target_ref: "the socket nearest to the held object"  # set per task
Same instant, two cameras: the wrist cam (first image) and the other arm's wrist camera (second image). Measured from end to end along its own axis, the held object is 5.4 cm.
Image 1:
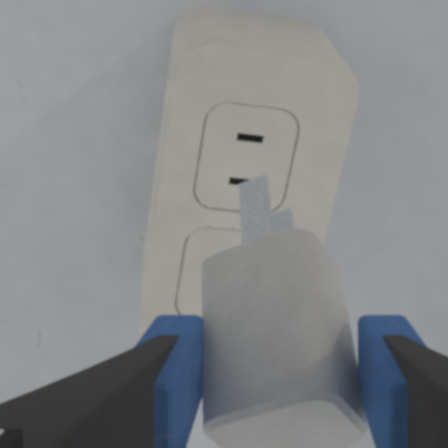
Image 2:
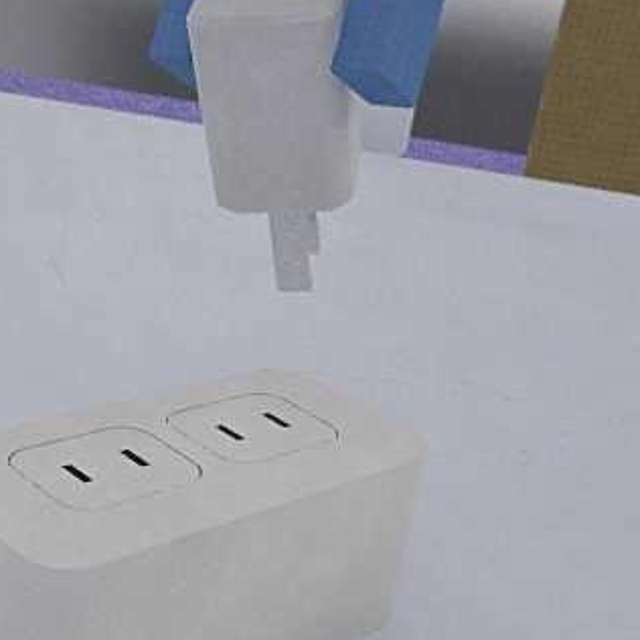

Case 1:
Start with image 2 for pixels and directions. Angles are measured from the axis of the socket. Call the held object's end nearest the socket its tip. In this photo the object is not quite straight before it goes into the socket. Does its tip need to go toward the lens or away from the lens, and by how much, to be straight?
Toward the lens, 17°
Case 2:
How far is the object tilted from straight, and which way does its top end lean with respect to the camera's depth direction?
17 degrees, top end toward the camera
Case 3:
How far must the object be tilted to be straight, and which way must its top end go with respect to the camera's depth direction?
17 degrees, top end away from the camera
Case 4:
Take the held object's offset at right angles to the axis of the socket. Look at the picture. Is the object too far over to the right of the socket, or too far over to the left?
right
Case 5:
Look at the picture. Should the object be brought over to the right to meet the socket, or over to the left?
left
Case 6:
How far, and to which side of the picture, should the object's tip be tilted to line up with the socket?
14° to the left
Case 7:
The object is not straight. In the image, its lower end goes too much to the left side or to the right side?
right
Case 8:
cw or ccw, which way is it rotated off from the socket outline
ccw
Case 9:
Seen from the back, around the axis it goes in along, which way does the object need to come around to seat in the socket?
Clockwise
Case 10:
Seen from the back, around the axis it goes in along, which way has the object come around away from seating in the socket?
Counterclockwise
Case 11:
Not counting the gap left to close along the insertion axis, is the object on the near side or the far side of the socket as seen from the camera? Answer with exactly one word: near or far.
far
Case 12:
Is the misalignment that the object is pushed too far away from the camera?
Yes
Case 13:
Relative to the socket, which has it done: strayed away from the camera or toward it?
away
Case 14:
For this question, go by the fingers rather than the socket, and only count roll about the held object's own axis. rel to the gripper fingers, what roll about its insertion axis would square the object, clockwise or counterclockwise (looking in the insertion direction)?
clockwise
